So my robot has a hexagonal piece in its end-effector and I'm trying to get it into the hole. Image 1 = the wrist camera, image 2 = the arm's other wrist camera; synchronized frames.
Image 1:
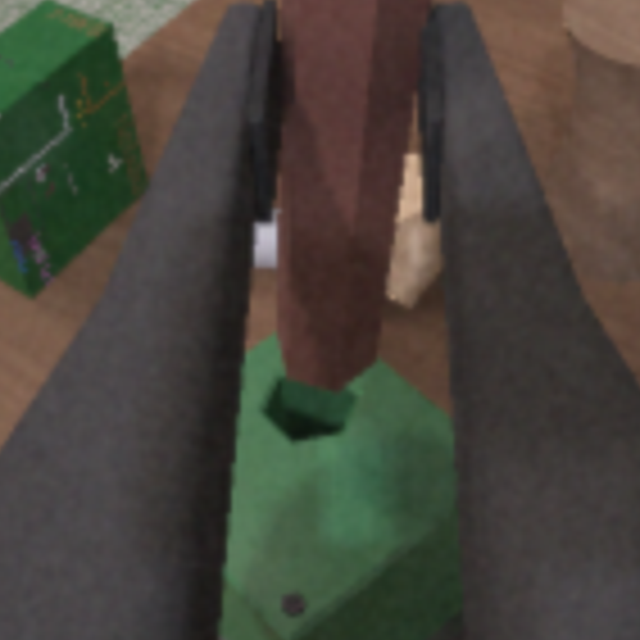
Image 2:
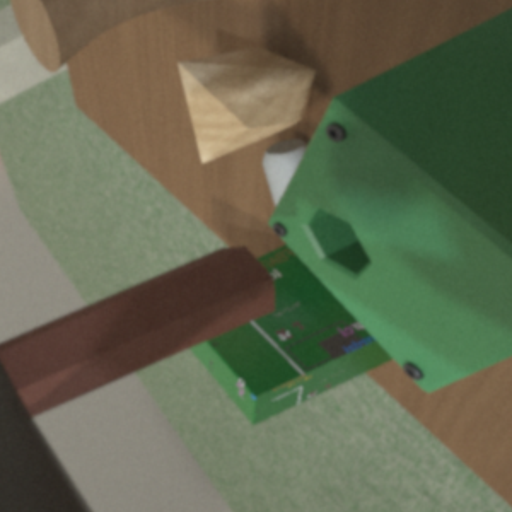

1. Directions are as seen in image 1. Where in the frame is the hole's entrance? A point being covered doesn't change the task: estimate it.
(309, 401)
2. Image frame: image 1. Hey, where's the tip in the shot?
(325, 348)
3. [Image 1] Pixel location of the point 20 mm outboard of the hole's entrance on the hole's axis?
(301, 344)
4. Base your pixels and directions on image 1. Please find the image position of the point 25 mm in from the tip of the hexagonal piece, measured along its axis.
(331, 273)
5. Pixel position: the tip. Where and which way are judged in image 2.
(247, 277)
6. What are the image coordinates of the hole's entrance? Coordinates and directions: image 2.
(334, 242)
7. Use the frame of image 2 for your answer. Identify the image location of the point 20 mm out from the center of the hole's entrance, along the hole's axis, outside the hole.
(263, 276)
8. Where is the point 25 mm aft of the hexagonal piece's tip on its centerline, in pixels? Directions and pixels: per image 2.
(158, 316)
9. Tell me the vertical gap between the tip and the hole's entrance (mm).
27
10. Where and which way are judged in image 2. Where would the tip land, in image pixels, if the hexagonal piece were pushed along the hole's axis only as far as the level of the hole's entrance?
(346, 229)
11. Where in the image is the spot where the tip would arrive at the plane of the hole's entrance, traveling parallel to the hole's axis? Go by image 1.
(334, 426)
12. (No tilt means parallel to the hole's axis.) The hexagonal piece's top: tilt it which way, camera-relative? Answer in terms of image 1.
Away from the camera.
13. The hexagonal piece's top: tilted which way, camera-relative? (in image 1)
Toward the camera.
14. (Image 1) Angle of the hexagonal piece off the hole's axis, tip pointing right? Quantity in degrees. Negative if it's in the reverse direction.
-5
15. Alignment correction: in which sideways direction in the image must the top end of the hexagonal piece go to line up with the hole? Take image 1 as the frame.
Left
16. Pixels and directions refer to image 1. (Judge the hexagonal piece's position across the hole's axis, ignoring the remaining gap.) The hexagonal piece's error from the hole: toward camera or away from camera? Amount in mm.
Toward camera, 7 mm.
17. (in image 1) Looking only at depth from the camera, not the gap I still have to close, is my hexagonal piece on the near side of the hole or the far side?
It's on the near side.
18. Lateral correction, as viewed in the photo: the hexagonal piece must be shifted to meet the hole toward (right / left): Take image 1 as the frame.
Left
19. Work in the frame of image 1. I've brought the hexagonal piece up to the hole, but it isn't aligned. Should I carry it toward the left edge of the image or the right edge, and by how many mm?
The left edge, 4 mm
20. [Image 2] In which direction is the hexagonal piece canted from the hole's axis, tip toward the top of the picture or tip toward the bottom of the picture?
down
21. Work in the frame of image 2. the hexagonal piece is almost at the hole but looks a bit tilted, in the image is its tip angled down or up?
its tip is angled down.
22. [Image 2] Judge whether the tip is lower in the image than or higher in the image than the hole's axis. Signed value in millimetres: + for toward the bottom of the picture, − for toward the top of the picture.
-2
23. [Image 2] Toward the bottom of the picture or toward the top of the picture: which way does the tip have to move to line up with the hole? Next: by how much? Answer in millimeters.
2 mm down
